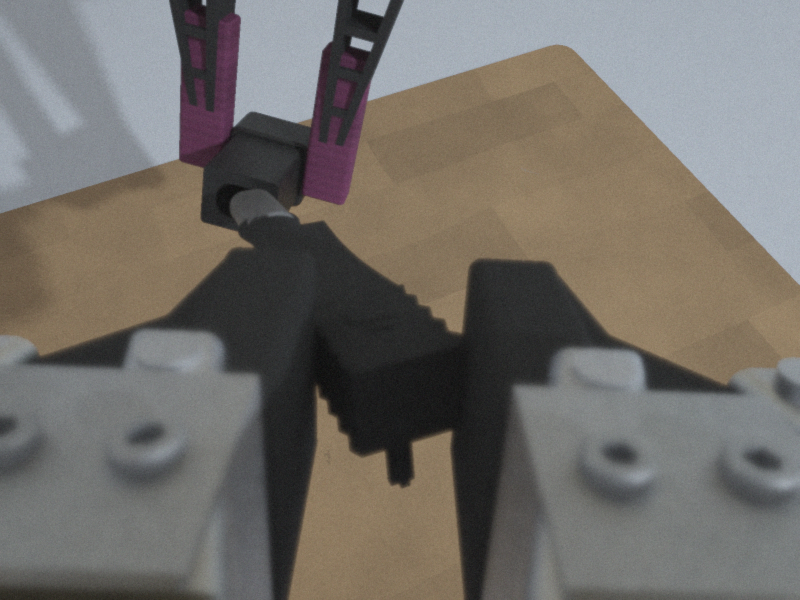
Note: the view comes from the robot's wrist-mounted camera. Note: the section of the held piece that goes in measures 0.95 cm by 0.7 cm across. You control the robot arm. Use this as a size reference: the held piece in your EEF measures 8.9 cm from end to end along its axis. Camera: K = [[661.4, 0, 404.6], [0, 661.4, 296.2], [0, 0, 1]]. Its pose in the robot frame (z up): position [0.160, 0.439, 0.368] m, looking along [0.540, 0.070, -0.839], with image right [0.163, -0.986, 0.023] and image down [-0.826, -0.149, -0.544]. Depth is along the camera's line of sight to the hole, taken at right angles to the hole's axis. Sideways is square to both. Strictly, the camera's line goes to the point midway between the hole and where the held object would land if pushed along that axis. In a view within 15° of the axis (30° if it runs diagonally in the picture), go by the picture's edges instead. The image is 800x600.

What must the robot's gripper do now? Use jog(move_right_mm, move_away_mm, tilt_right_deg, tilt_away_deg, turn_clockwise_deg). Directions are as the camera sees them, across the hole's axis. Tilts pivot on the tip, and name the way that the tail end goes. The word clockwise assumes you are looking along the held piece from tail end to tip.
jog(-2.4, 3.9, -15, 29, 16)
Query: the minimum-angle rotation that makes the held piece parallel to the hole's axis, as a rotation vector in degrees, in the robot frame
[-11, -15, -26]
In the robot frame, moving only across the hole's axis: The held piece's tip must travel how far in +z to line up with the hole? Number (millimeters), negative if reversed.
-1.7
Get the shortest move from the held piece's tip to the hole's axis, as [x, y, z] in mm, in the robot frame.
[-0.8, 4.2, -1.7]
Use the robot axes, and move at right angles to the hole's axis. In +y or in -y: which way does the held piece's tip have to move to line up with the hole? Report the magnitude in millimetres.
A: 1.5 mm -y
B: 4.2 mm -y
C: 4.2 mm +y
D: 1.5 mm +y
C
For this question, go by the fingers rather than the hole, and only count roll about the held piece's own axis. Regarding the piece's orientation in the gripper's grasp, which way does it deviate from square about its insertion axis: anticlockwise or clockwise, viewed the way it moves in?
Anticlockwise
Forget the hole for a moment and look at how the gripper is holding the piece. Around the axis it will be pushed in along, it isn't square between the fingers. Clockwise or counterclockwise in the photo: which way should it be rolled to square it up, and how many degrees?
clockwise, 7 degrees
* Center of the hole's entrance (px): (238, 203)
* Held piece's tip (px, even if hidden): (251, 205)
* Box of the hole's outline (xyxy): [215, 185, 262, 222]
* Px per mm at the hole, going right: 4.7
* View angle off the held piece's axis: 16°
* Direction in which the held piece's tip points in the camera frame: [-0.38, -0.33, 0.86]
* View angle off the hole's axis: 33°
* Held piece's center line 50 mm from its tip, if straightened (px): (147, 349)
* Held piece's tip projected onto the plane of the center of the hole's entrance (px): (257, 198)
